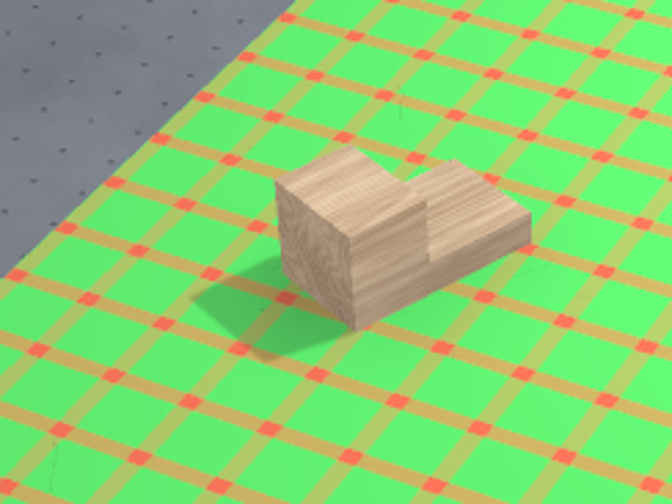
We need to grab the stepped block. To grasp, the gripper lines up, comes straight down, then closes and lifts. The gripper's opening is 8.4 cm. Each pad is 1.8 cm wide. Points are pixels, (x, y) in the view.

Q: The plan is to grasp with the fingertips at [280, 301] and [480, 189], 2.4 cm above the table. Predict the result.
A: It's held firmly, and lifts cleanly.
